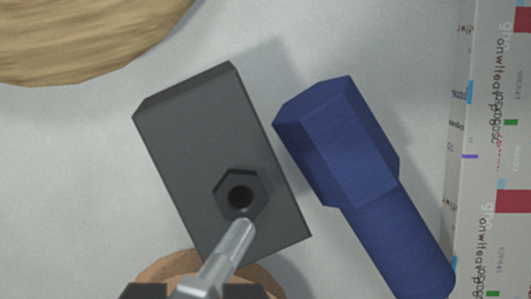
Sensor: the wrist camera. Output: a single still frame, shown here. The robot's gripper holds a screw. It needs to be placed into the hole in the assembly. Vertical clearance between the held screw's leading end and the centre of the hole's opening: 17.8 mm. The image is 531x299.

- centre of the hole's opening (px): (241, 198)
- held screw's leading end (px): (244, 229)
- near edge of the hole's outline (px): (238, 187)
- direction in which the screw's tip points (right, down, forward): [0.35, -0.09, 0.93]
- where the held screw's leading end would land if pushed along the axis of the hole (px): (237, 199)
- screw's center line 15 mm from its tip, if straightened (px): (251, 262)

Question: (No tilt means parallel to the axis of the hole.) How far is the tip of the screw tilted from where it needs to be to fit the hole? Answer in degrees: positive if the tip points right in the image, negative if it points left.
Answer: +21°

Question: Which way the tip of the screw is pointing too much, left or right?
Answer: It points too much to the right.

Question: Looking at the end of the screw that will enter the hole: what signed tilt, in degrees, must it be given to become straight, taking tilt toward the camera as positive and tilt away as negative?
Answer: 7°
